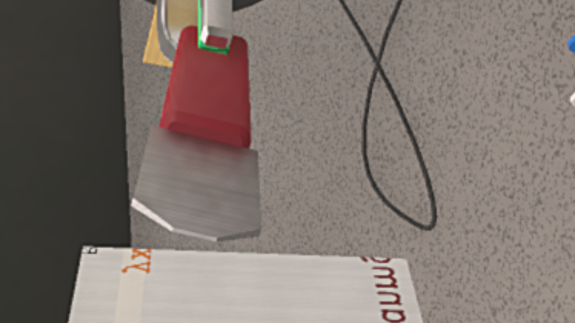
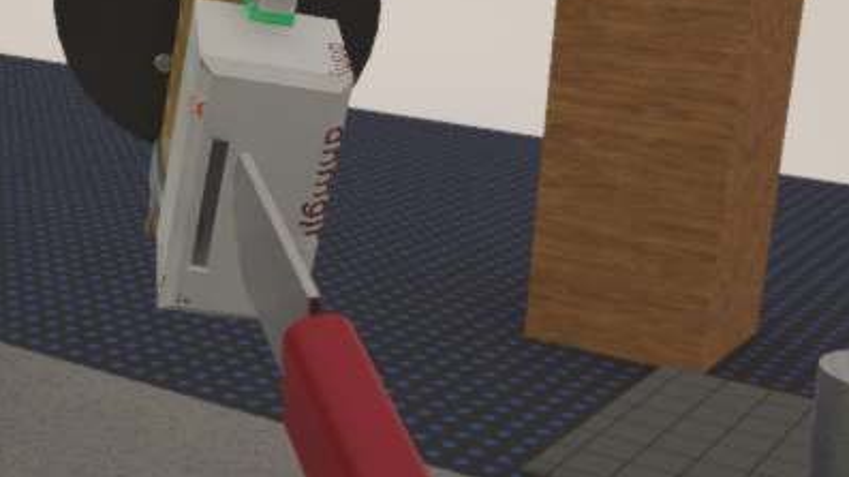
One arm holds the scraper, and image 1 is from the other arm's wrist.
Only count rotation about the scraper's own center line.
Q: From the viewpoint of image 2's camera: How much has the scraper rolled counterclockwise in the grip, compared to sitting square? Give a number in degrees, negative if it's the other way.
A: -1

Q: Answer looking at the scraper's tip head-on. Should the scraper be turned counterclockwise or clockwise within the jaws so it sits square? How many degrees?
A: clockwise, 1 deg
